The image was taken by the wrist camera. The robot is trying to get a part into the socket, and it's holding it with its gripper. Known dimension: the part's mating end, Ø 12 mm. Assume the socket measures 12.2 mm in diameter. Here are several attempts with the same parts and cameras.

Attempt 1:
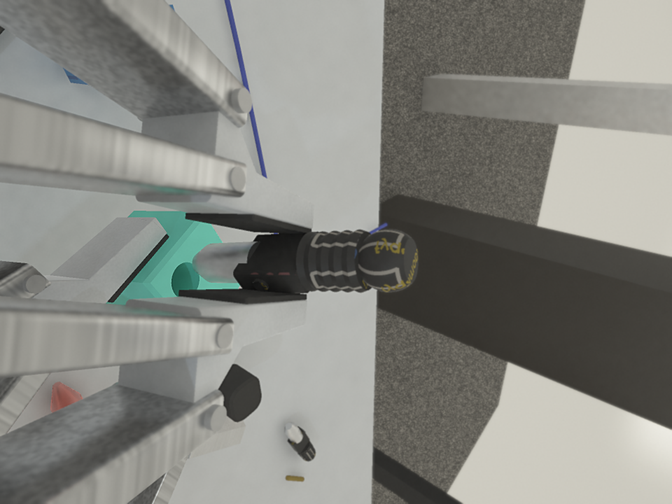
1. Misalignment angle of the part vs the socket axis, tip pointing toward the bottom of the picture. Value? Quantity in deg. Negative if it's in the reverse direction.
3.8
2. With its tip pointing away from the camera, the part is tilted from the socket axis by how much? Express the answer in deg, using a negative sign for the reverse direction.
1.9
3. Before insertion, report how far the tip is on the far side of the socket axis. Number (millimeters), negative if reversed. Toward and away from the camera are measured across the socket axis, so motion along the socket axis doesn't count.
-6
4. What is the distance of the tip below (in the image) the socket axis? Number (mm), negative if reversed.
-6

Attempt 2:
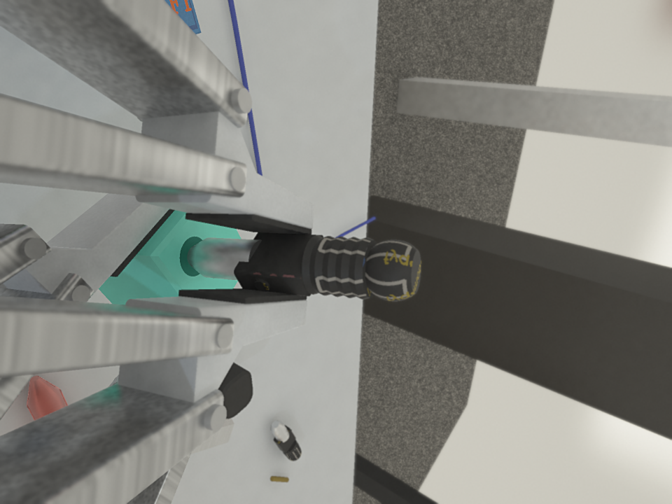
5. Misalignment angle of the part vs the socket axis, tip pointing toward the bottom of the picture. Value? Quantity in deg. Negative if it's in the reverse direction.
0.0
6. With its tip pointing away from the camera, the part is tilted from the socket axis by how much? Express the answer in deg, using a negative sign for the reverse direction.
0.0
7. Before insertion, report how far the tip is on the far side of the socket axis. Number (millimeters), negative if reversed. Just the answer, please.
0
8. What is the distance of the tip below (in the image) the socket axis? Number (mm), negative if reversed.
0

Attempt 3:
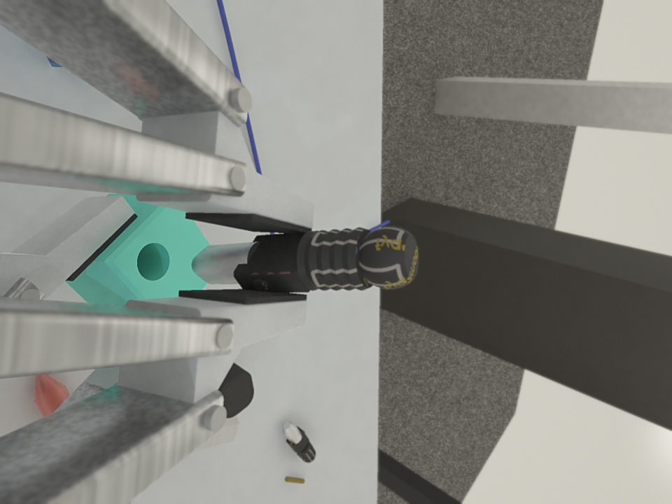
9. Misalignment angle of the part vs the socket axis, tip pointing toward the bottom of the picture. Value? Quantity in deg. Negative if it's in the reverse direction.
5.1
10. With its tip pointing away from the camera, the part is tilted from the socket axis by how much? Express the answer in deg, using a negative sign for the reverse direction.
-0.7
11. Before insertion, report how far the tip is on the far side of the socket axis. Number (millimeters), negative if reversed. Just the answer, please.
3

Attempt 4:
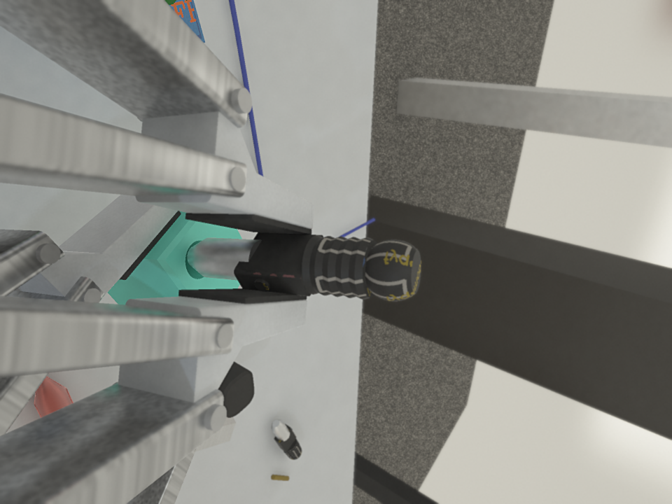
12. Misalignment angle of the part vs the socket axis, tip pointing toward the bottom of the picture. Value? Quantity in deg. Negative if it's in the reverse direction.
0.0
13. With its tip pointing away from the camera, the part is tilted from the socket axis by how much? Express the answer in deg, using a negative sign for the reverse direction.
0.0
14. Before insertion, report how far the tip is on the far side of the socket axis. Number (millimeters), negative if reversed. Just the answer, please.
-4
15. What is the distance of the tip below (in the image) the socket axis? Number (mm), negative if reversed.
-1

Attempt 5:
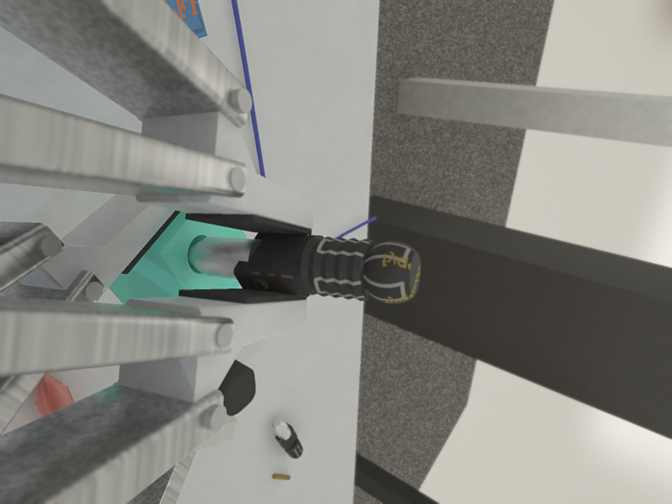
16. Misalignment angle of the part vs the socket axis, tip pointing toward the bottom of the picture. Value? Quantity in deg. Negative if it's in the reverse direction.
-0.9
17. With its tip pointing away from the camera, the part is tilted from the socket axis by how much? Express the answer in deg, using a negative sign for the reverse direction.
1.3
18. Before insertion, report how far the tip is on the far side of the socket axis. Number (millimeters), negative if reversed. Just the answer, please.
-3
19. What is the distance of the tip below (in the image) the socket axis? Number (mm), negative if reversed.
0

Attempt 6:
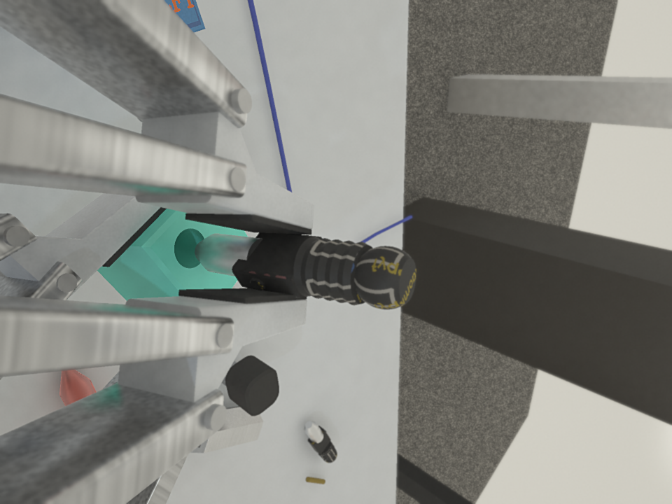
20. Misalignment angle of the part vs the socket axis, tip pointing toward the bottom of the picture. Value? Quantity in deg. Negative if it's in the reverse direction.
-3.5
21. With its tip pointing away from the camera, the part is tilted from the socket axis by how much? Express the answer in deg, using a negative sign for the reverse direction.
0.1
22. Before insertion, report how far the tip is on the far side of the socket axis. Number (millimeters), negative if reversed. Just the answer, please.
4
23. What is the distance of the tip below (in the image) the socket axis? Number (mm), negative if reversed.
1

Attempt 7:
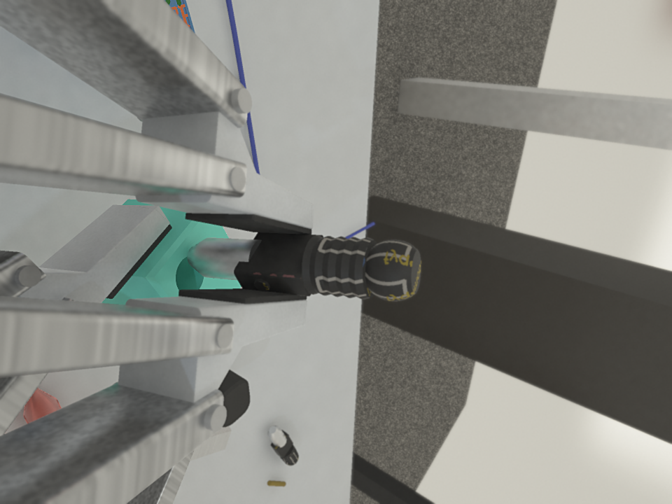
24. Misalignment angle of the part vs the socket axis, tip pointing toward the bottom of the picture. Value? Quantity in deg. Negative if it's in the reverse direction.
0.5
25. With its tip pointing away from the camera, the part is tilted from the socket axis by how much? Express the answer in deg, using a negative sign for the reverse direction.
0.0
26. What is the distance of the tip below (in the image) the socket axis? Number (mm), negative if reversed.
-6
